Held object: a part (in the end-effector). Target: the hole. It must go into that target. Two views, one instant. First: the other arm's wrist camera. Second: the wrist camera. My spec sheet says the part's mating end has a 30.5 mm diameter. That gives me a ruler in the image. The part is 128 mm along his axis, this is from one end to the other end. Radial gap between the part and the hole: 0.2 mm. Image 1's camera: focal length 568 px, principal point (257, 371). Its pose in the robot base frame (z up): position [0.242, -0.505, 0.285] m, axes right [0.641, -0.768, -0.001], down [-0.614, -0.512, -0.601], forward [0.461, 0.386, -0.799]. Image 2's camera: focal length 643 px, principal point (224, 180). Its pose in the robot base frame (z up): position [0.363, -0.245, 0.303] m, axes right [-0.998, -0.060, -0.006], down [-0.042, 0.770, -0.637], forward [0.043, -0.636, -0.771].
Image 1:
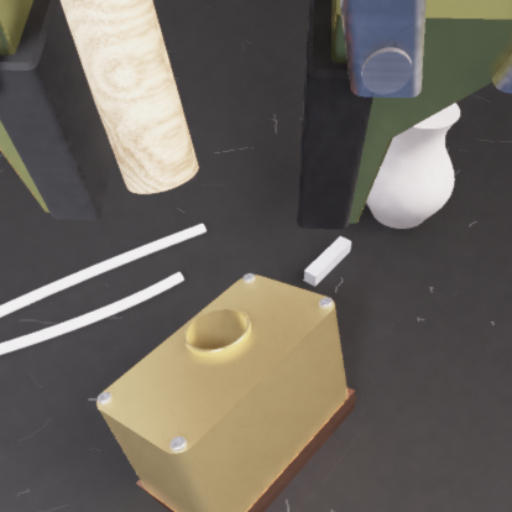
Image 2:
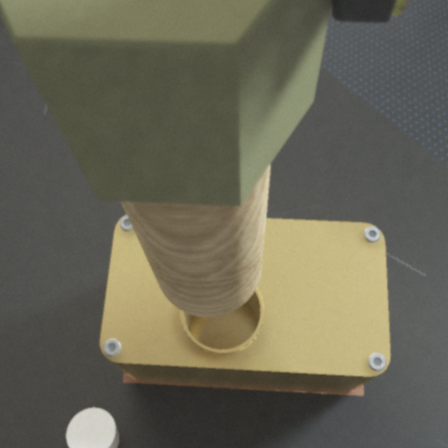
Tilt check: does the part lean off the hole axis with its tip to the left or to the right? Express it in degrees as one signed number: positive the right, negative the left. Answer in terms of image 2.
0
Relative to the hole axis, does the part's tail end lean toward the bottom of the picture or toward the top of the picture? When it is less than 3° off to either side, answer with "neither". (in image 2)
neither
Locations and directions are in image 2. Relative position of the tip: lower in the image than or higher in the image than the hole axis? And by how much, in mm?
lower, 4.3 mm
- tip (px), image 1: (162, 175)
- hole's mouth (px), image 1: (216, 328)
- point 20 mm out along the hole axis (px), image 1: (205, 296)
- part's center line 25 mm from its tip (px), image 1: (142, 113)
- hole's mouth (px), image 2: (222, 310)
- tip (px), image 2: (208, 264)
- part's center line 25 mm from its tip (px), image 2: (203, 234)
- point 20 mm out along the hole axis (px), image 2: (220, 298)
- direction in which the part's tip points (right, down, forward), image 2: [0.03, 0.41, 0.91]
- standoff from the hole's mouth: 79.3 mm
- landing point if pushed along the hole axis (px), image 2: (217, 321)
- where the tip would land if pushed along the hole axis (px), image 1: (212, 324)
